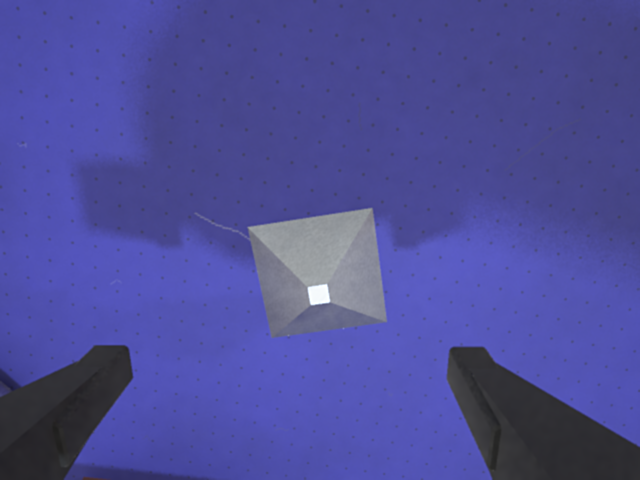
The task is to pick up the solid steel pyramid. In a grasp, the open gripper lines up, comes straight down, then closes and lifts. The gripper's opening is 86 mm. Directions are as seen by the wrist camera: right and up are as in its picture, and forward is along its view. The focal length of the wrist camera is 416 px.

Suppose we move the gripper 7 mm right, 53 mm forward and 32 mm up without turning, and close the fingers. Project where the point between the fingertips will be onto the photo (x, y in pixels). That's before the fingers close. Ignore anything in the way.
(316, 244)

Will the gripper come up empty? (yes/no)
yes

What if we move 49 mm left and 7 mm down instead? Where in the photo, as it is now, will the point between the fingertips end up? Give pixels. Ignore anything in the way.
(107, 390)

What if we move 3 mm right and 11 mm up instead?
(300, 321)

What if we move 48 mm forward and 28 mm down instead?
(298, 400)

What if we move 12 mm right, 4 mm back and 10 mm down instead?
(332, 405)

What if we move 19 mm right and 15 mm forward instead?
(352, 348)

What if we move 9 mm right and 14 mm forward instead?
(320, 349)

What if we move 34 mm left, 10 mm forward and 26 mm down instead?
(175, 440)

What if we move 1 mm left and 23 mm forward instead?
(292, 342)
